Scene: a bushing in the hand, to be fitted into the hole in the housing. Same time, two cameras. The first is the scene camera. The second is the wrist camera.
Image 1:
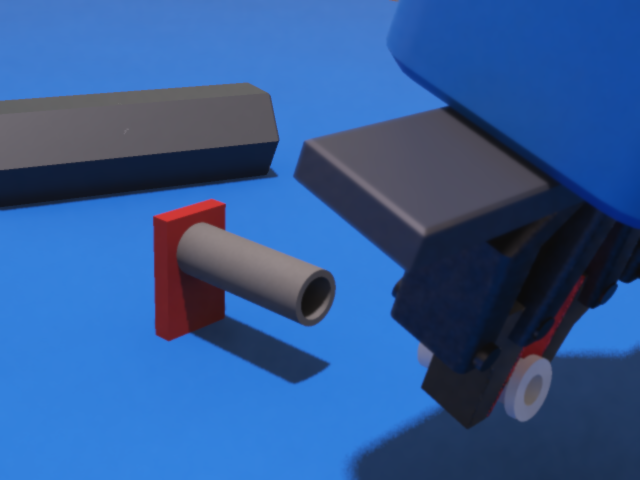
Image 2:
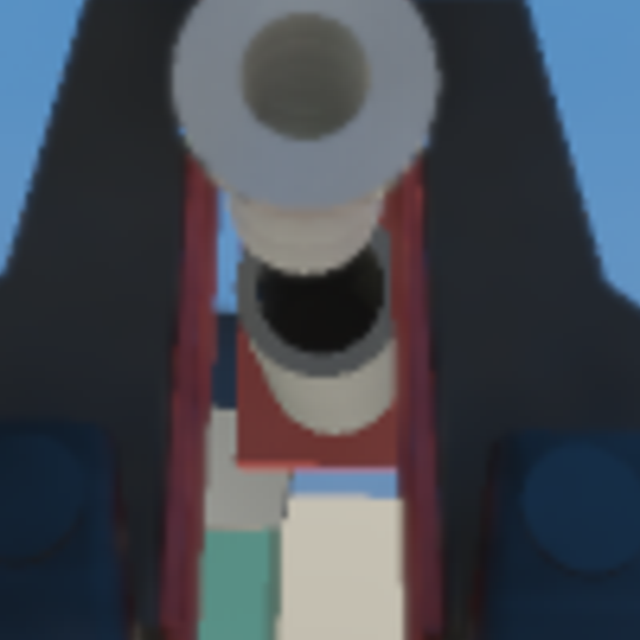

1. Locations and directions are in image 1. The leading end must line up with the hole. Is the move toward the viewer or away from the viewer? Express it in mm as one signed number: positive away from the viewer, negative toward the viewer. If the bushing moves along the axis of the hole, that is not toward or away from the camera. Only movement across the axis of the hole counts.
0

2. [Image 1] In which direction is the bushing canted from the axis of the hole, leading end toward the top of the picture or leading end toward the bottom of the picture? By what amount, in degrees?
Up, 1°
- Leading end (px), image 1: [431, 345]
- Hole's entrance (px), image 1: [316, 298]
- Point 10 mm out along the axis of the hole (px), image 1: [353, 313]
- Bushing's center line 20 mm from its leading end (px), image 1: [520, 384]
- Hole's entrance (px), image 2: [320, 286]
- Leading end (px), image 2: [304, 194]
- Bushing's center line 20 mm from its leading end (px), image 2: [304, 92]
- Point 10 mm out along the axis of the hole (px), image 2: [315, 258]
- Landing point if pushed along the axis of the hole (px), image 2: [321, 290]
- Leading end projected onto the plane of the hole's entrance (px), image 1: [316, 297]
